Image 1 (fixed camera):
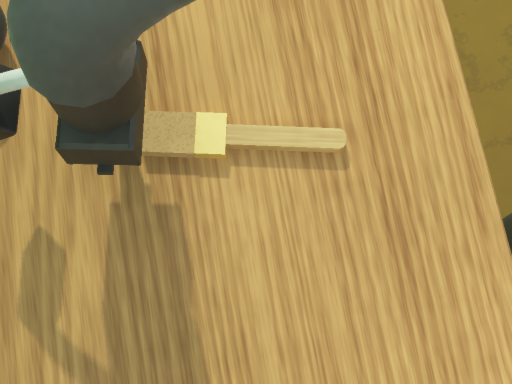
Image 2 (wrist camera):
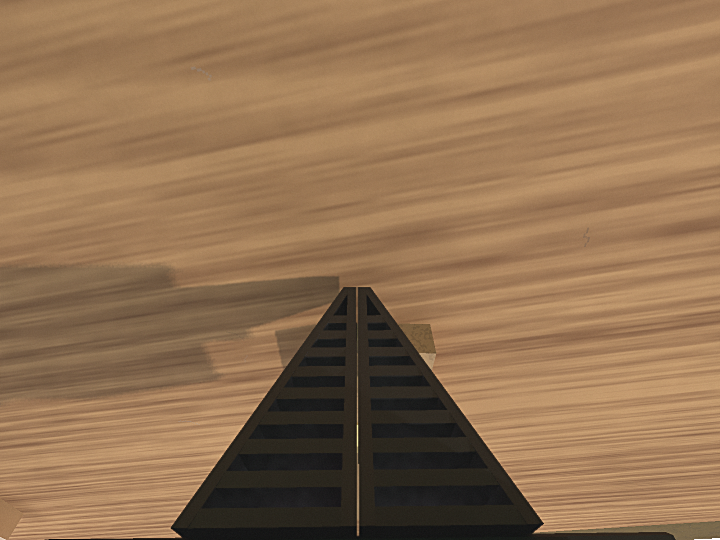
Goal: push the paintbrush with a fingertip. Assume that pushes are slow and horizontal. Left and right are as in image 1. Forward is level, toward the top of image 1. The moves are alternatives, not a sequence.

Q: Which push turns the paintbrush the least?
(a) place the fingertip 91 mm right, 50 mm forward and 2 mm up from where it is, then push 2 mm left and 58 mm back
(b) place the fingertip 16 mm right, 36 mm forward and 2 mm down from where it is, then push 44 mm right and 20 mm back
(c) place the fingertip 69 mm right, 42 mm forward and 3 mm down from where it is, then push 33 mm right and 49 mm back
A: (c)

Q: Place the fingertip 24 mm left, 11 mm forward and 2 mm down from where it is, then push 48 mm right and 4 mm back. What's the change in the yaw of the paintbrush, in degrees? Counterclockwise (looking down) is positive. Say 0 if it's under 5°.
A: 0

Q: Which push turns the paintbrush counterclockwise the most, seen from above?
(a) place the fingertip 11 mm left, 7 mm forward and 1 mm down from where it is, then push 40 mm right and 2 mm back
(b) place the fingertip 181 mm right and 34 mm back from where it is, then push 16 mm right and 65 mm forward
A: (b)

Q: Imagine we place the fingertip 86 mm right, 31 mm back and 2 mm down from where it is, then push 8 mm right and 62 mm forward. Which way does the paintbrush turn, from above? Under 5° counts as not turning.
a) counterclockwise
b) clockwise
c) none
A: b

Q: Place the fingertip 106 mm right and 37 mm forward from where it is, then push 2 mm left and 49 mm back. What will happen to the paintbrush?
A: It slides, and turns clockwise by about 20° (seen from above).

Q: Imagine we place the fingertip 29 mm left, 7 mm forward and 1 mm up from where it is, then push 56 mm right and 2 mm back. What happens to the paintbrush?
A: It slides along with almost no turn.
